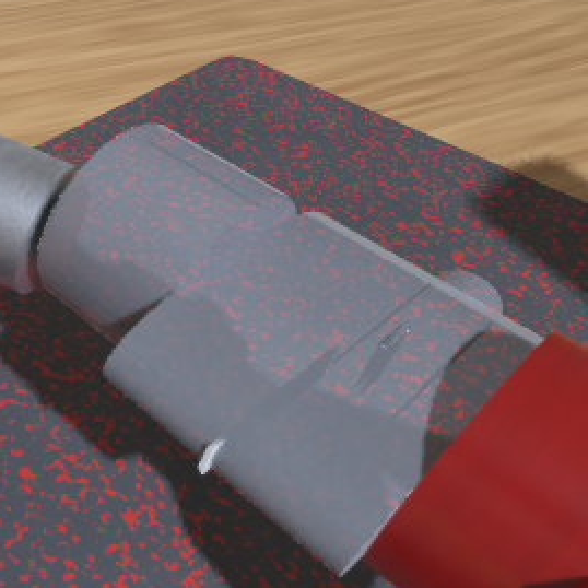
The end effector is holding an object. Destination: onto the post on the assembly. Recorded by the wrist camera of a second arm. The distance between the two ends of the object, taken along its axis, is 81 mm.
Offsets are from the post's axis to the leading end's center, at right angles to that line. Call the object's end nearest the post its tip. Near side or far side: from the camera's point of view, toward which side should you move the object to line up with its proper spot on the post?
Far side
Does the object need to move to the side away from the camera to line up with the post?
Yes
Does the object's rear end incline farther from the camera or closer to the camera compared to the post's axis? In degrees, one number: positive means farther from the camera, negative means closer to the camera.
-13
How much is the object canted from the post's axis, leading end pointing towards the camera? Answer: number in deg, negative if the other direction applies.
-13
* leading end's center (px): (107, 211)
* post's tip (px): (62, 236)
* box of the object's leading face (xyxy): [35, 122, 174, 291]
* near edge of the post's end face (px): (47, 231)
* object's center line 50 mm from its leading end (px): (468, 456)
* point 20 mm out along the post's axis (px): (188, 294)
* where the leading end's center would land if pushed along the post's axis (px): (71, 195)
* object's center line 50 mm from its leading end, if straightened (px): (505, 382)
